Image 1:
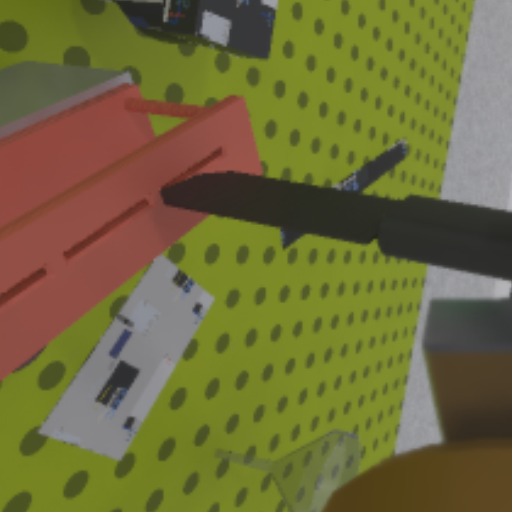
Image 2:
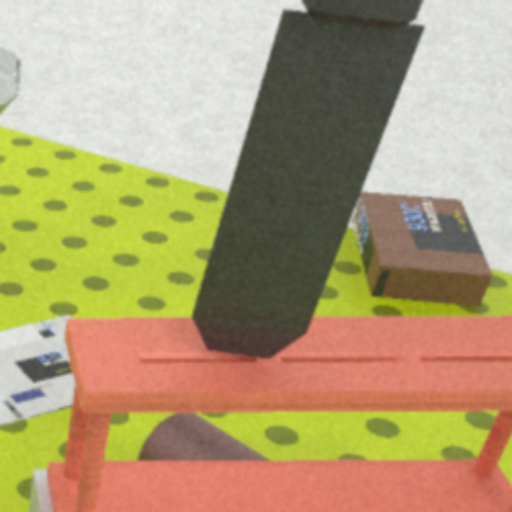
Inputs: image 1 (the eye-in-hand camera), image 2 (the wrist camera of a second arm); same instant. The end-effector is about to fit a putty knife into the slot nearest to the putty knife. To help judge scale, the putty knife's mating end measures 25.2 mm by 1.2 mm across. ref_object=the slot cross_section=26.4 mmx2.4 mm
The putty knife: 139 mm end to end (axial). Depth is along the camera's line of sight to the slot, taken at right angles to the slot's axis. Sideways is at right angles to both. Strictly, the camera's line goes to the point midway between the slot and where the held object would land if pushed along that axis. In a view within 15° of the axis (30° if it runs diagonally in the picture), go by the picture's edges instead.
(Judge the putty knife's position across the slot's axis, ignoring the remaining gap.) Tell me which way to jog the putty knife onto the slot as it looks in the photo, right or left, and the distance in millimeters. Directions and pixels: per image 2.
Left, 7.9 millimeters

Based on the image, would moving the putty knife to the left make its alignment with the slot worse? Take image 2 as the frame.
No

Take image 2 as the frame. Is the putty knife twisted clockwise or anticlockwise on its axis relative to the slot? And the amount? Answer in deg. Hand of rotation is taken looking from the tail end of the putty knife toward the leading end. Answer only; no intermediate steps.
Clockwise, 9°

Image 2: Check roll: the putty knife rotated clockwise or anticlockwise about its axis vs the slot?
Clockwise

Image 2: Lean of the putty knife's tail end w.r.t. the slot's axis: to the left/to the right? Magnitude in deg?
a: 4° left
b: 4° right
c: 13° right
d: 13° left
b

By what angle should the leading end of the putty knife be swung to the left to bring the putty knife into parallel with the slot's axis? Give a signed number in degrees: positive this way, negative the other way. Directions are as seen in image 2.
-4
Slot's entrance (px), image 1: (196,170)
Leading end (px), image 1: (179,183)
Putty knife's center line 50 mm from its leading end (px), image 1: (319,209)
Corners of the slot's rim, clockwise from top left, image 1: (163,188), (223,147), (225,154), (165,195)
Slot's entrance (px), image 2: (200,357)
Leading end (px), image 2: (238,354)
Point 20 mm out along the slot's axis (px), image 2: (218,279)
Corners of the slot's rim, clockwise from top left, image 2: (141,354), (257,354), (260,360), (143,360)
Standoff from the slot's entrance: 1.1 mm
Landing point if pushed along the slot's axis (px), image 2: (237,358)
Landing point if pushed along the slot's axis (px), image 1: (176,182)

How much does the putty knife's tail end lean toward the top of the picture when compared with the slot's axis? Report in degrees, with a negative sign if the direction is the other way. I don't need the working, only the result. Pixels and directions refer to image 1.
-2

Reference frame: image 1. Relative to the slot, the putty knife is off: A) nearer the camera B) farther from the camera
A

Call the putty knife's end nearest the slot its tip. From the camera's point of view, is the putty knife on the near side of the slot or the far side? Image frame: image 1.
The near side.
